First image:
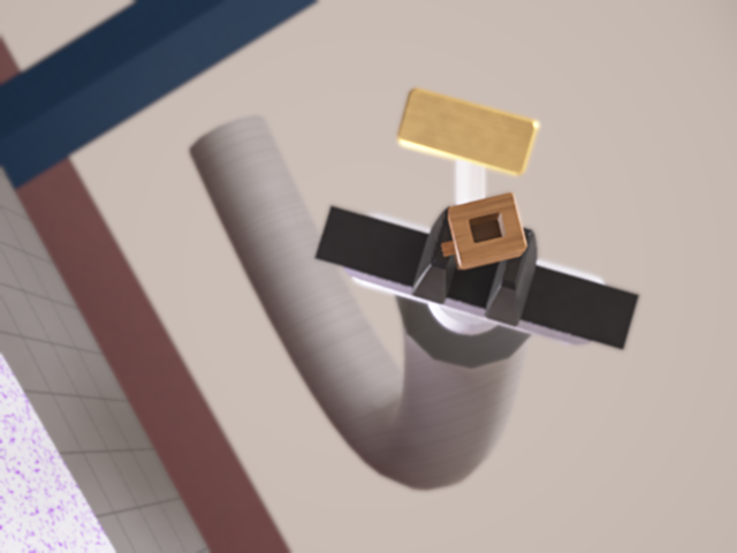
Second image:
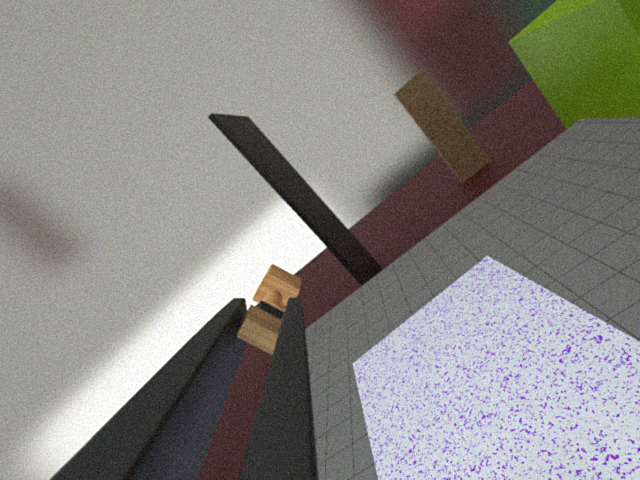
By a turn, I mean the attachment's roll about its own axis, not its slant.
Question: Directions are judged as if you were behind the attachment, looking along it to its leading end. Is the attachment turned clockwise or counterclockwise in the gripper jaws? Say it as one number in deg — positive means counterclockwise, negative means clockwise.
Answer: -30
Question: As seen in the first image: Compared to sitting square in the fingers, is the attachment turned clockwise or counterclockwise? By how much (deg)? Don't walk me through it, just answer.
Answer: Counterclockwise, 30°
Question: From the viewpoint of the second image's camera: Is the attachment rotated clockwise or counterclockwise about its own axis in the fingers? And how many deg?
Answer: Clockwise, 30°
